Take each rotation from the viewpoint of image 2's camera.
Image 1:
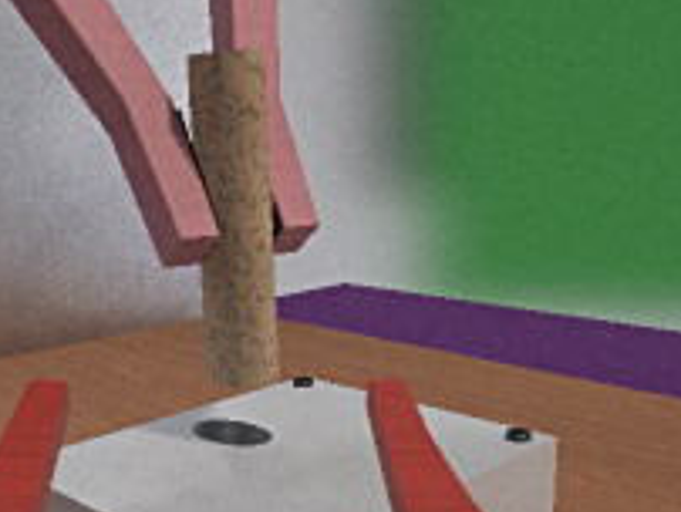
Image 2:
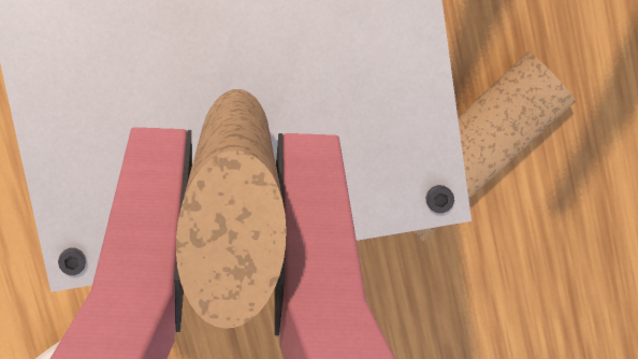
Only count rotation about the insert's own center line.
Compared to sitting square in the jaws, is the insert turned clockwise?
yes

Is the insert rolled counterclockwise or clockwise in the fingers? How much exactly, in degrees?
2.2° clockwise
